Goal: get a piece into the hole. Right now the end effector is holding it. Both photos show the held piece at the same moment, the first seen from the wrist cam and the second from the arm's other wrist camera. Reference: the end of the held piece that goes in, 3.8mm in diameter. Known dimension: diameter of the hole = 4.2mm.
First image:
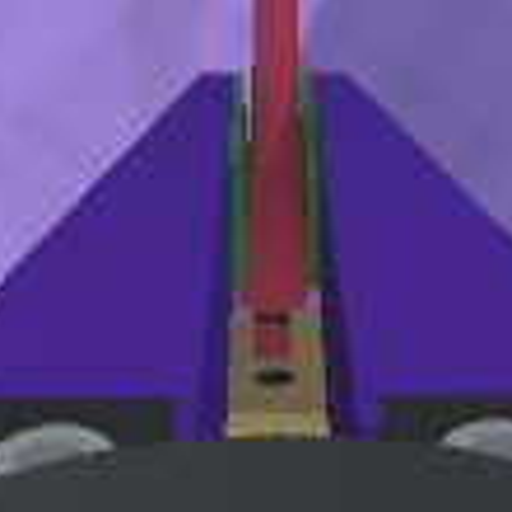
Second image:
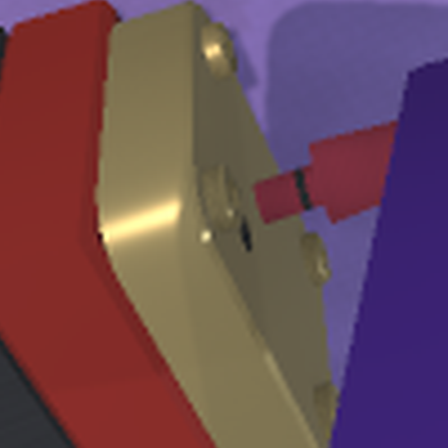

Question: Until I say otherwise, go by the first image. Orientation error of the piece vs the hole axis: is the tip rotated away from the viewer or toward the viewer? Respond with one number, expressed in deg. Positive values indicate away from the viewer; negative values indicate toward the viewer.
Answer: -2

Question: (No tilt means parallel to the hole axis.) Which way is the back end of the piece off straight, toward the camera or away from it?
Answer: Away from the camera, by 2°.

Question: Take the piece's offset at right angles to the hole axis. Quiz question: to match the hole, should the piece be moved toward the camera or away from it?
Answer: Toward it

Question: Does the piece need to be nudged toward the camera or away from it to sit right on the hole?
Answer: Toward it

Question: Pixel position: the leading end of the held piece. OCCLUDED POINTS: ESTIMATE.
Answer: (272,354)

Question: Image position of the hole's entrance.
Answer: (274,377)

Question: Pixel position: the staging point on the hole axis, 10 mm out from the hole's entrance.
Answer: (273,280)

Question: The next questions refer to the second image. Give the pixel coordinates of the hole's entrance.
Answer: (244,229)

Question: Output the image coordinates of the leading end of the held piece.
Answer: (259,203)

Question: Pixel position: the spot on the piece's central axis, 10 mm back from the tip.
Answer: (366,168)

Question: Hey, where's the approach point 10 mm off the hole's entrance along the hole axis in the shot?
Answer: (352,193)

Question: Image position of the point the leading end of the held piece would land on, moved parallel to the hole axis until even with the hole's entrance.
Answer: (243,209)

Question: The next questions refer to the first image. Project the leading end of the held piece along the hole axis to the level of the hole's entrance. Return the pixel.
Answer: (272,368)

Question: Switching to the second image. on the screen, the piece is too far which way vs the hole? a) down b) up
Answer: b

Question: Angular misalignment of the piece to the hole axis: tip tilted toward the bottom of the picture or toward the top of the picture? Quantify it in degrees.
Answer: 0°
